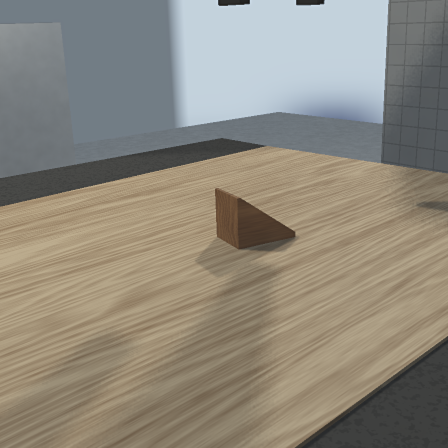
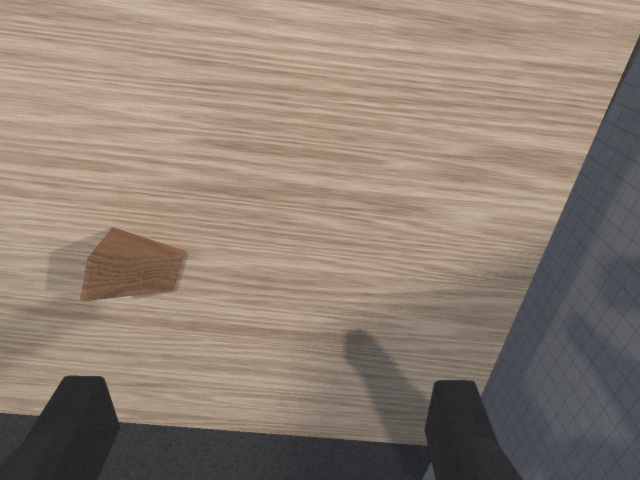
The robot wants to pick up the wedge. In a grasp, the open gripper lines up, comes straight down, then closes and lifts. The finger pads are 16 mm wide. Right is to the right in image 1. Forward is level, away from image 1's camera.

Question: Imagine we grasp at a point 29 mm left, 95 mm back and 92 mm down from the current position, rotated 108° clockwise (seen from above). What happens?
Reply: The fingers miss it, and close on air.
